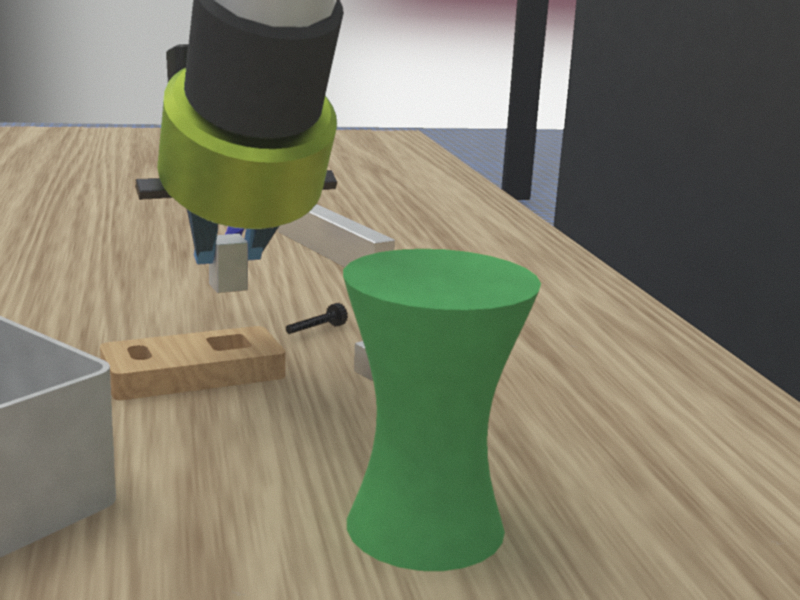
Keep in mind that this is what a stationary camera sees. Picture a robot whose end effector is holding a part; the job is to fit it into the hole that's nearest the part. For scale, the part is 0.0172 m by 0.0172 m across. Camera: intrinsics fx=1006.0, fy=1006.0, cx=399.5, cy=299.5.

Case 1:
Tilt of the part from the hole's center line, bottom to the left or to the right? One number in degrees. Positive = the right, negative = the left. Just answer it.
0

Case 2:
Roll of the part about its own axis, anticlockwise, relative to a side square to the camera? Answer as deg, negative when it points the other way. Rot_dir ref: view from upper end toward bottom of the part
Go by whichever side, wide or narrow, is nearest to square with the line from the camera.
+16

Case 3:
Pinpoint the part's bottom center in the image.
(228, 287)

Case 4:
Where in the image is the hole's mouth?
(228, 342)

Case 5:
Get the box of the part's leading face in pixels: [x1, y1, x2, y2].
[208, 280, 248, 293]

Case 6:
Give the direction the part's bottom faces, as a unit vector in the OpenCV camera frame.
[-0.05, 0.94, 0.33]

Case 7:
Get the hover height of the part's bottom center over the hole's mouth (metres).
0.0317 m

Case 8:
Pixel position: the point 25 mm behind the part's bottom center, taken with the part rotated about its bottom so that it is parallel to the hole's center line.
(228, 242)

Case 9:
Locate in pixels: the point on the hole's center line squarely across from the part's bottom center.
(228, 287)

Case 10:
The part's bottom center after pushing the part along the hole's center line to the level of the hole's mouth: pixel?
(228, 342)
